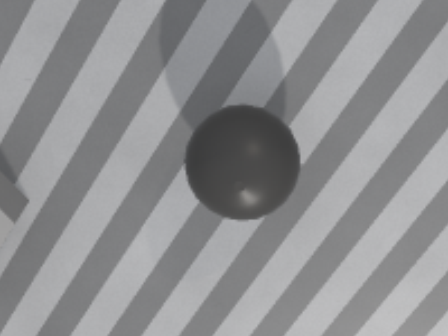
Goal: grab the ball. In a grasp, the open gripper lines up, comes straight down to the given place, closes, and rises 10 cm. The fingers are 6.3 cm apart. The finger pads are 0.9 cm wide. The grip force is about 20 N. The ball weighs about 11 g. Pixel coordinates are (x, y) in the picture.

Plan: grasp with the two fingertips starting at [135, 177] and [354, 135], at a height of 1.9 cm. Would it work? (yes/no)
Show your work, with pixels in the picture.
Way in: clear.
The fingers overlap it by 1.4 cm from their tips.
Width at the pads: 3.1 cm
Once gripped, the pads press on it about 10° from head-on.
Weight: about 11 g
Center of mass: [242, 162], 0.3 cm horizontally from the middle of where it's gripped
The pads can hold that.
Answer: yes
